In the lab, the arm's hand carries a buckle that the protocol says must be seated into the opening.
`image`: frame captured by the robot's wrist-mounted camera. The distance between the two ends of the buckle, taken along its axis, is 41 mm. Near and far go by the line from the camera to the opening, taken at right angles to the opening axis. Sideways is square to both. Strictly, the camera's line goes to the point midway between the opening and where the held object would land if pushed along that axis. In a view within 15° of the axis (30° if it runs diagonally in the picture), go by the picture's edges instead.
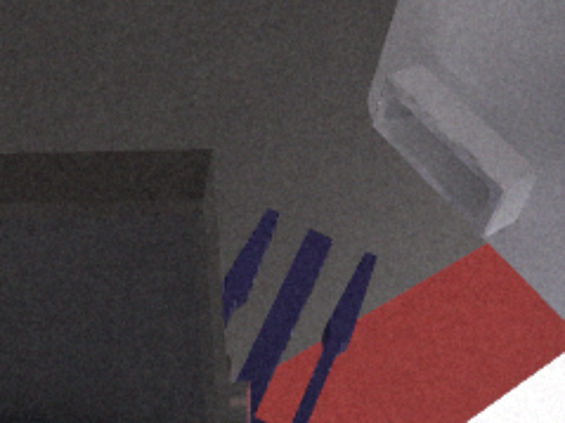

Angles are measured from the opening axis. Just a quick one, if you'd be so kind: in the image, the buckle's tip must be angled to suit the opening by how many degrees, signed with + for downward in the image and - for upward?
+32°
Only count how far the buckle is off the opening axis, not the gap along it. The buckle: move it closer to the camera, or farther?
Closer
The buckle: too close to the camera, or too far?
Too far
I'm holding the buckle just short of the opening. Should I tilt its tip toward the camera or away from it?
Toward the camera.
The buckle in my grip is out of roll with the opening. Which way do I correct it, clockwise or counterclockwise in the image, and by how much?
Counterclockwise, by 4°.
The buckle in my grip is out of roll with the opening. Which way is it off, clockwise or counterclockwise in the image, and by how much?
Clockwise, by 4°.
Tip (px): (319, 240)
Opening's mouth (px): (433, 155)
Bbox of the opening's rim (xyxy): [383, 97, 488, 216]
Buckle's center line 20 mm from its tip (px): (259, 368)
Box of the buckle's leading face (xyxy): [263, 207, 377, 273]
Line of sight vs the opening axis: 52°
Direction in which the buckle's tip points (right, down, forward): [0.39, -0.67, 0.63]
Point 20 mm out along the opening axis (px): (314, 213)
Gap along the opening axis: 11.3 mm
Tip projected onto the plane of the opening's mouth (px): (380, 210)
